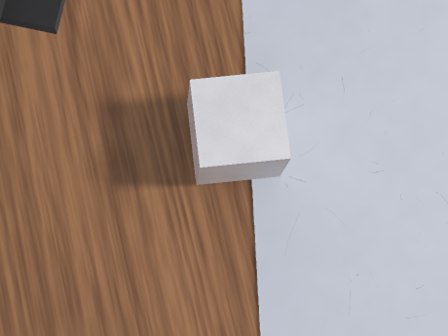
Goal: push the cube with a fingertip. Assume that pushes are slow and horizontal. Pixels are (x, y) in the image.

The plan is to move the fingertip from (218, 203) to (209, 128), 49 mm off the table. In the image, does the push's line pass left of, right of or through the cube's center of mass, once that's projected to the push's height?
Left of it

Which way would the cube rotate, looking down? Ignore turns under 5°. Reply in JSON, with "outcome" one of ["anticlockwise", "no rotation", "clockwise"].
{"outcome": "clockwise"}
